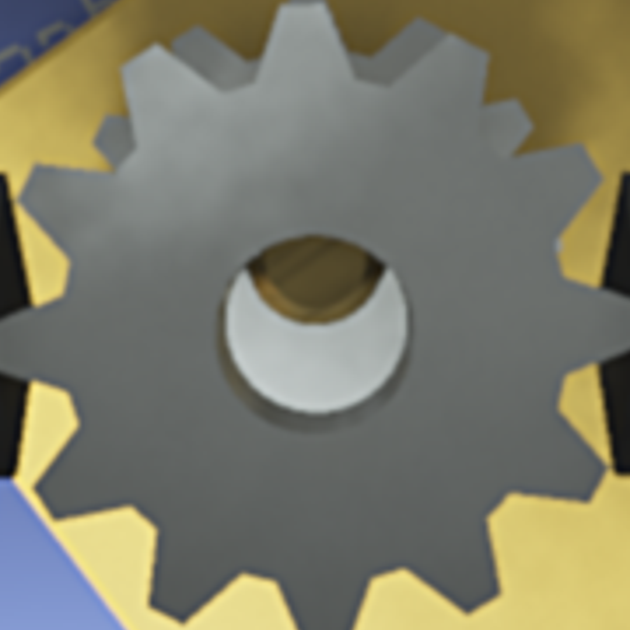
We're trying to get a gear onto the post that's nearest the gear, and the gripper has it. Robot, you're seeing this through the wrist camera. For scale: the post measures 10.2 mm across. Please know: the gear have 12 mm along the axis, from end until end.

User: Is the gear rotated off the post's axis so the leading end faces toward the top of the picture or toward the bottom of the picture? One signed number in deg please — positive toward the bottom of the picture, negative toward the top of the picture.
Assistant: 1
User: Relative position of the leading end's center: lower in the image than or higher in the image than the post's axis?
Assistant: Lower
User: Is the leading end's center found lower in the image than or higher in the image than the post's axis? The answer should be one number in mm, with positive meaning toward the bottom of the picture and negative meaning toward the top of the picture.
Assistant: 4.6
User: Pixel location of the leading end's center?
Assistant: [316, 321]
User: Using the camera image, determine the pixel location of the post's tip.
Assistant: [315, 257]
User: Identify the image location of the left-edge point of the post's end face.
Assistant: [264, 257]
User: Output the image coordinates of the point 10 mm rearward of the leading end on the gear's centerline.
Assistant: [315, 333]
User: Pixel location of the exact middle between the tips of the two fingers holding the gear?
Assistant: [315, 252]
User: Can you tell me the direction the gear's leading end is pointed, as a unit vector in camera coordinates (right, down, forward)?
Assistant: [0.00, -0.09, 1.00]
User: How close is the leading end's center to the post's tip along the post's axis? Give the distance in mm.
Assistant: Unclear from nearly end-on: probably 0 to 6 mm. A look from the side would settle it.
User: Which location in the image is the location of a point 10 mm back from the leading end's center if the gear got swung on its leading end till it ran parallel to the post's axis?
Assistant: [316, 335]
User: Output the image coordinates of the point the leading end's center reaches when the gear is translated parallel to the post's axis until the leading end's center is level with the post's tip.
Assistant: [316, 321]
